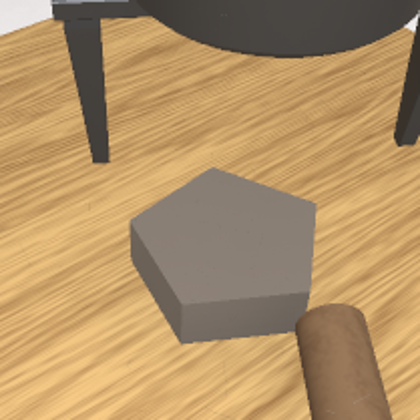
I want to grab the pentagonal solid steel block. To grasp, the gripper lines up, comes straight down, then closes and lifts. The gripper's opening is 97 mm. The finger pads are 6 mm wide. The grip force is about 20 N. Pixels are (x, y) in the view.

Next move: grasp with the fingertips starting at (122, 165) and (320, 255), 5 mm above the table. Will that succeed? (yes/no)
no
